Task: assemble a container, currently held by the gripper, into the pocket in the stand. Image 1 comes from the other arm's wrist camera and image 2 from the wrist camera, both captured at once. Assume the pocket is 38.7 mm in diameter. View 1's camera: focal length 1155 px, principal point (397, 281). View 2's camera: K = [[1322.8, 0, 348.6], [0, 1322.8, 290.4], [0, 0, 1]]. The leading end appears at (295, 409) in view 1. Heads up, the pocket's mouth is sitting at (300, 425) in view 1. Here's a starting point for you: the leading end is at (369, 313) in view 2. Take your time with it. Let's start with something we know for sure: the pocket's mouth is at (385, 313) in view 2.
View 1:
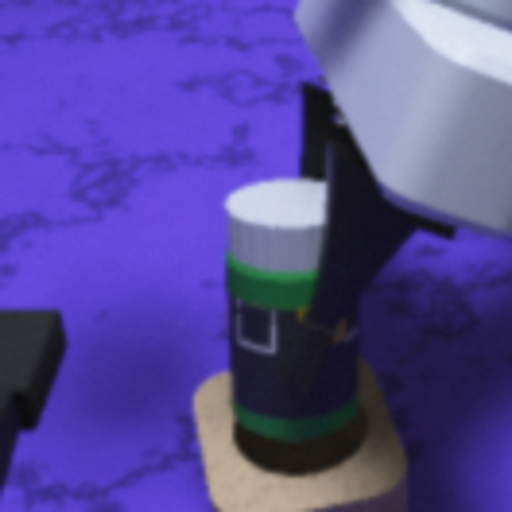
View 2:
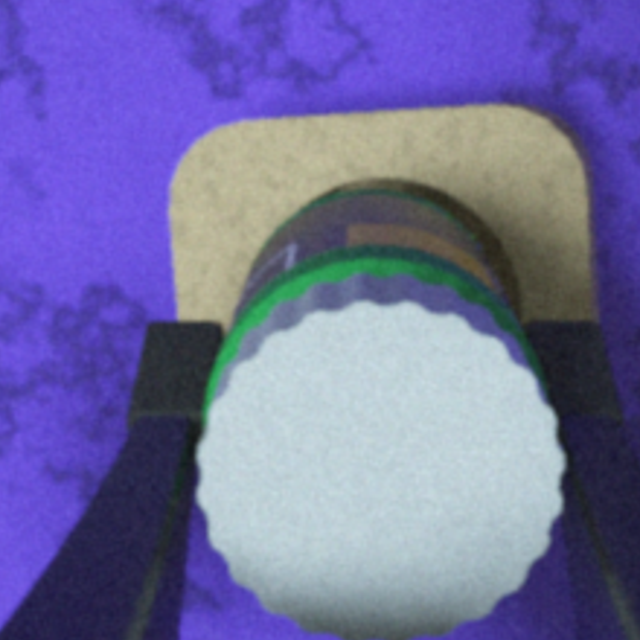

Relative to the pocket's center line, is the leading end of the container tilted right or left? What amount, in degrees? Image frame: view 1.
Left, 3 degrees
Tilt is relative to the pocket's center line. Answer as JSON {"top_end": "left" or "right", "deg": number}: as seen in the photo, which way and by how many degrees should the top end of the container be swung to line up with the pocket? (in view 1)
{"top_end": "left", "deg": 3}
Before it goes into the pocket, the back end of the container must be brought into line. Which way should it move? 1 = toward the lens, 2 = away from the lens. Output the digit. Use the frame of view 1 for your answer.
1
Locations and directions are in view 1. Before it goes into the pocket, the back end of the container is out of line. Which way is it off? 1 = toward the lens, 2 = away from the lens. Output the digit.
2
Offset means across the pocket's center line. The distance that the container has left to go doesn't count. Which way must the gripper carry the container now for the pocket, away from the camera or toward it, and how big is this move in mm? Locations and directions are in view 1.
Away from the camera, 0.9 mm.
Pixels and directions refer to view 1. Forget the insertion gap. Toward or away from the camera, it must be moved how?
Away from the camera
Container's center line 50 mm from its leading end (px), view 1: (291, 244)
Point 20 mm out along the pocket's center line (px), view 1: (296, 373)
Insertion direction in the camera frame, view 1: [0.01, 0.79, 0.61]
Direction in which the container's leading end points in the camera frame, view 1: [-0.02, 0.91, 0.42]
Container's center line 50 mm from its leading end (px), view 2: (377, 436)
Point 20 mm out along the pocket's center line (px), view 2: (356, 339)
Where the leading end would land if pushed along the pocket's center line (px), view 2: (380, 305)
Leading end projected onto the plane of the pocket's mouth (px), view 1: (297, 428)
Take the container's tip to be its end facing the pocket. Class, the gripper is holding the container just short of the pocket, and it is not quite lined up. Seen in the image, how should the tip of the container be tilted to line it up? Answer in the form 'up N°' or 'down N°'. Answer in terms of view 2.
down 4°
